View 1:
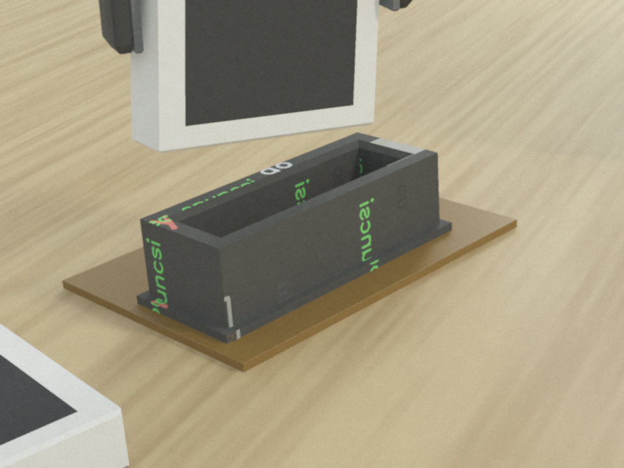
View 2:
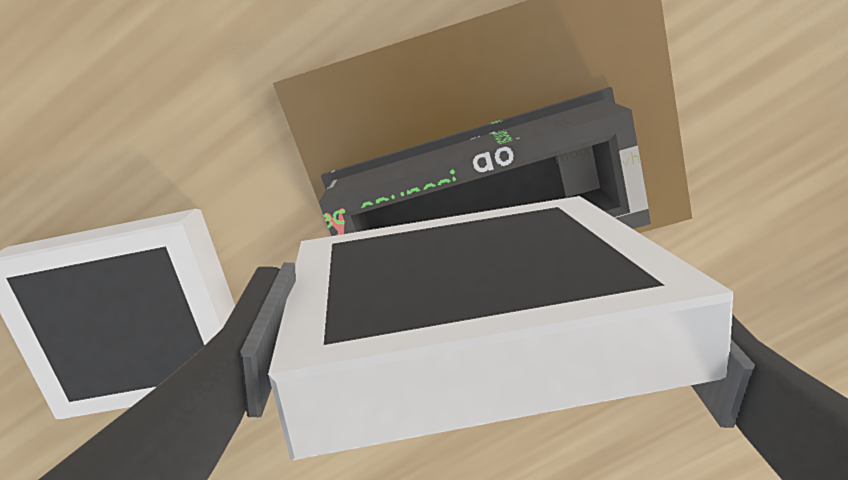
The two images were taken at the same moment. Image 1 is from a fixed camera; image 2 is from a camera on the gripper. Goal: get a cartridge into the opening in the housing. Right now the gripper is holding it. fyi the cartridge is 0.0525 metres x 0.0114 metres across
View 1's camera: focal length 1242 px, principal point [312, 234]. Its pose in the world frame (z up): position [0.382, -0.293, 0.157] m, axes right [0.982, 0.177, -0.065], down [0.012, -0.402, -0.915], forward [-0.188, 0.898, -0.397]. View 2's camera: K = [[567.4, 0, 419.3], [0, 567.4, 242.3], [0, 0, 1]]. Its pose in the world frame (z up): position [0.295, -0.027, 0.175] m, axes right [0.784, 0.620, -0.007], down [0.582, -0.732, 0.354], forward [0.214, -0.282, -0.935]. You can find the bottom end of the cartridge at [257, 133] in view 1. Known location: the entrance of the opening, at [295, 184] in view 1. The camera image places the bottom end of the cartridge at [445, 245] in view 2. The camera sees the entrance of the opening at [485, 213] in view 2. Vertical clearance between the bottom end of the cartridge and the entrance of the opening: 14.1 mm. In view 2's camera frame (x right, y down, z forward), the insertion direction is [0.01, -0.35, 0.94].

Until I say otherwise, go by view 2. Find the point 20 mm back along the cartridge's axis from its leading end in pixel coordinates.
[466, 286]
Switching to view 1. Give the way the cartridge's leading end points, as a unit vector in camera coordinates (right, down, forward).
[-0.03, 0.95, 0.31]
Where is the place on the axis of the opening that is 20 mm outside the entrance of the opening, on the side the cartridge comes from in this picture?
[289, 95]
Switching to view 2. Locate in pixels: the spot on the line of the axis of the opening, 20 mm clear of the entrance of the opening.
[497, 247]
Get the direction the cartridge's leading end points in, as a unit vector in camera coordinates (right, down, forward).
[-0.12, -0.32, 0.94]
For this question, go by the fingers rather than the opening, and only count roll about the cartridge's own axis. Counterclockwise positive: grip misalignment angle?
+10°
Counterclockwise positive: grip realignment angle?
-10°
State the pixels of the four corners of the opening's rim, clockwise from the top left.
[349, 217], [610, 141], [622, 208], [371, 278]
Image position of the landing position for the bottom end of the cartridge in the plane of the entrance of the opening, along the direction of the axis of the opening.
[443, 222]
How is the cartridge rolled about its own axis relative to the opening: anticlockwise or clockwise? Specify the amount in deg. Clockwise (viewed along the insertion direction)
Clockwise, 10°
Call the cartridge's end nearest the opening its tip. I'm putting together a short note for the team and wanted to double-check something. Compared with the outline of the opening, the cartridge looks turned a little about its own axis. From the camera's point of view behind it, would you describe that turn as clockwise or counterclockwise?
Clockwise
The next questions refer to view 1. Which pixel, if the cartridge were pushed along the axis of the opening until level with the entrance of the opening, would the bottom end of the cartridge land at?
[262, 196]
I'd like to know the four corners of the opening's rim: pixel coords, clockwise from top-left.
[174, 216], [358, 142], [405, 154], [221, 233]
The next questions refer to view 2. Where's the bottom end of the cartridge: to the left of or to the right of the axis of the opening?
Left
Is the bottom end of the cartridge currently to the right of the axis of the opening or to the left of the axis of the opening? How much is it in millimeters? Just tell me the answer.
Left, 9.1 mm
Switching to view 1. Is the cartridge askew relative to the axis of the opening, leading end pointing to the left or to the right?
Left
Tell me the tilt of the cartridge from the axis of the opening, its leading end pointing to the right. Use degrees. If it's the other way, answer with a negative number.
-6
